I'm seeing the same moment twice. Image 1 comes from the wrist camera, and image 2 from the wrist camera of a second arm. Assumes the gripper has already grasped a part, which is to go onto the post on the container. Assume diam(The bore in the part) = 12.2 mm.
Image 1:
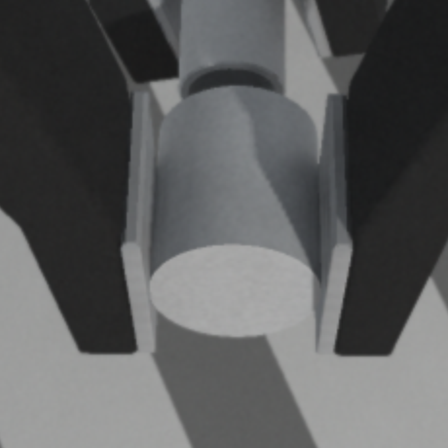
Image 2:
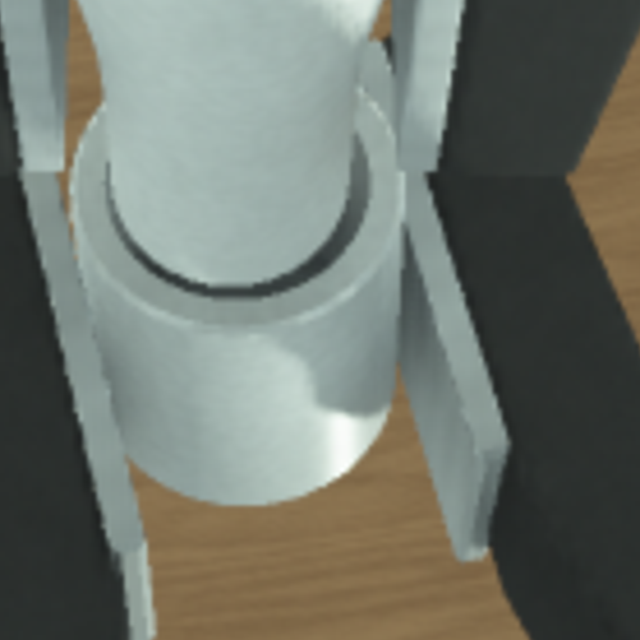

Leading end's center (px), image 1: x=238, y=136
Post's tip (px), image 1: x=232, y=94
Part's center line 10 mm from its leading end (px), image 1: x=236, y=220
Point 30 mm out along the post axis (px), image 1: x=228, y=383
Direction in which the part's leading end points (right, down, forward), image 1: [0.01, -0.83, 0.56]
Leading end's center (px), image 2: x=237, y=180
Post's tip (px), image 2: x=230, y=174
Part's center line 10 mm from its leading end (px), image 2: x=241, y=287
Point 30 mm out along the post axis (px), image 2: x=230, y=398
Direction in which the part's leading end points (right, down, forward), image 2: [-0.02, -0.59, -0.81]
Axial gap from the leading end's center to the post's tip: 4.1 mm
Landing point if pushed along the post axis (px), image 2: x=237, y=144
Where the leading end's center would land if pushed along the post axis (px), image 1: x=239, y=101
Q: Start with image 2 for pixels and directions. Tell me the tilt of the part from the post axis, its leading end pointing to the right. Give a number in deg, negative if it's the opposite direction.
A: -1.3
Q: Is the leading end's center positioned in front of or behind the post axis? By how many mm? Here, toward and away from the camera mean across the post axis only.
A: 1.4 mm behind
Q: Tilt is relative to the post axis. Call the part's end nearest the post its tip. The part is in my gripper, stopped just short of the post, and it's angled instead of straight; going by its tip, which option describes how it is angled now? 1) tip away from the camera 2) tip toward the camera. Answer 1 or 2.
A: 1
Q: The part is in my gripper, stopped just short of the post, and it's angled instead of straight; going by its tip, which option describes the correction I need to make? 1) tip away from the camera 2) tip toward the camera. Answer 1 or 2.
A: 2
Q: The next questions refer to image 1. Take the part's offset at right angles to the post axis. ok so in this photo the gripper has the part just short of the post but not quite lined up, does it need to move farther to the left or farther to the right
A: farther to the left
